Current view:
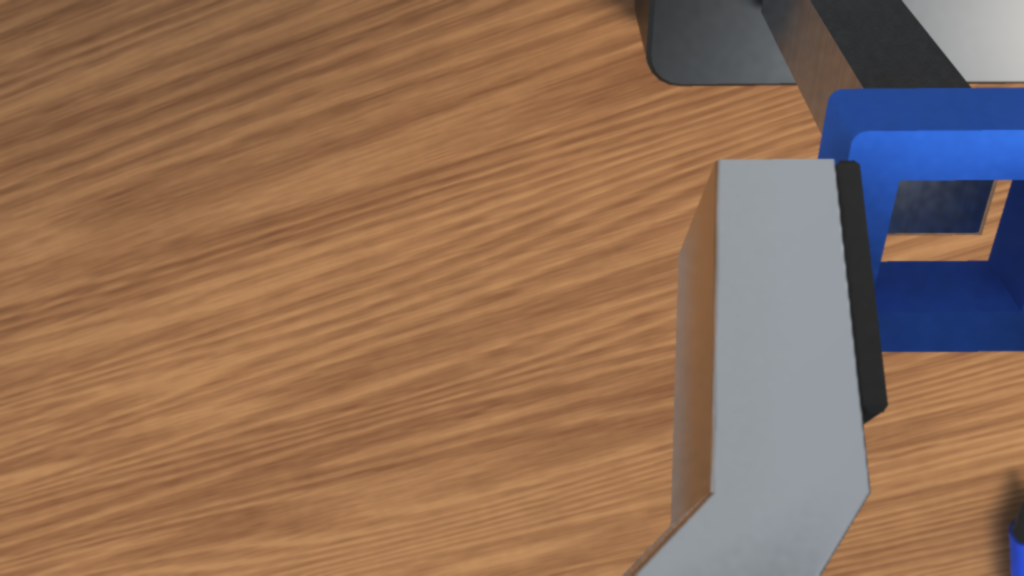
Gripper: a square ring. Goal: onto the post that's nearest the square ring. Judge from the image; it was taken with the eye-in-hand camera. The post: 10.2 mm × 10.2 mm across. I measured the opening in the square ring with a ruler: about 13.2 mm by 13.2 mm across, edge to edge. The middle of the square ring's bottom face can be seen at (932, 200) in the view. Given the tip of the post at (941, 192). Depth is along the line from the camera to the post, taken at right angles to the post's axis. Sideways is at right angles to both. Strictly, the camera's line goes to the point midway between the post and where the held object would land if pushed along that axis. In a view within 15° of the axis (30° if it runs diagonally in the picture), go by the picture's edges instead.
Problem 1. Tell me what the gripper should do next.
It's lined up and straight, so slide it straight on.
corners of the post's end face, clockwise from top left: (902, 149), (1003, 148), (978, 232), (883, 233)
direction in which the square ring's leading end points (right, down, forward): [0.01, -0.58, 0.81]
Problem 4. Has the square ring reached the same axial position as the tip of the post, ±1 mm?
yes
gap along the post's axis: 0.2 mm
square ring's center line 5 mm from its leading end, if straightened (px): (950, 230)
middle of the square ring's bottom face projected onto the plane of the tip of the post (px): (931, 198)
